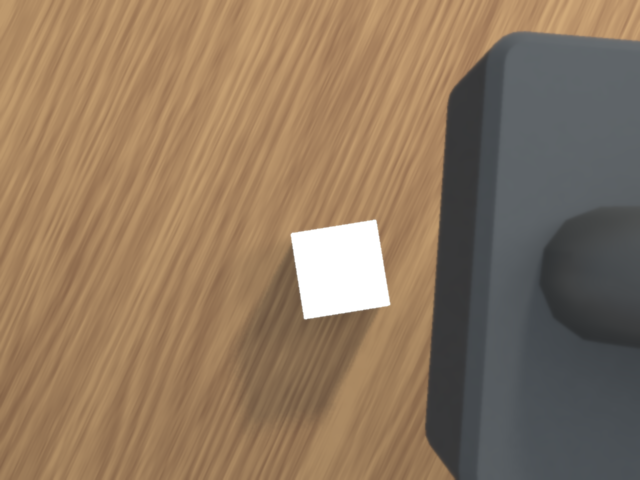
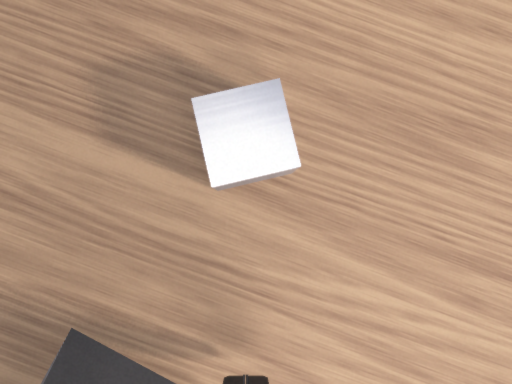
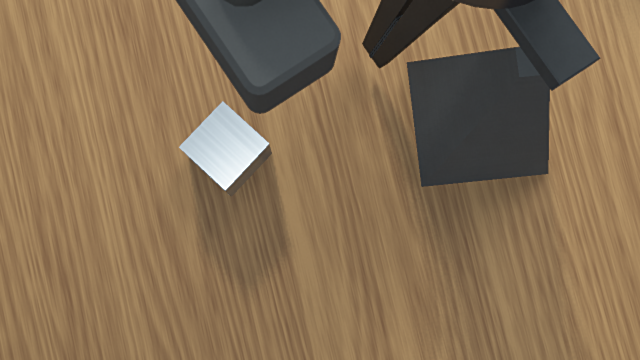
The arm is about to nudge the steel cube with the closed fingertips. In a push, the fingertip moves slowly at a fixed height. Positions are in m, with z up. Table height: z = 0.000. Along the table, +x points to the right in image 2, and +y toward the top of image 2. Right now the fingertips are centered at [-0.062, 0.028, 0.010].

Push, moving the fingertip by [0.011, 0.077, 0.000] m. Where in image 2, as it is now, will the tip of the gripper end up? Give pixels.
[280, 129]

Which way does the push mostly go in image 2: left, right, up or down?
up

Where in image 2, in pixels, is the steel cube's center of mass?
[246, 139]

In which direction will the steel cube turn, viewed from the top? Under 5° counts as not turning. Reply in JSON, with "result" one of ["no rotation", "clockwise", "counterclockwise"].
{"result": "counterclockwise"}

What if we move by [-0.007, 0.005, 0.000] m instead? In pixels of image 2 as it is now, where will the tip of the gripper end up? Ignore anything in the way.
[222, 364]

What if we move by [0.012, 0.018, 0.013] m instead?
[289, 332]
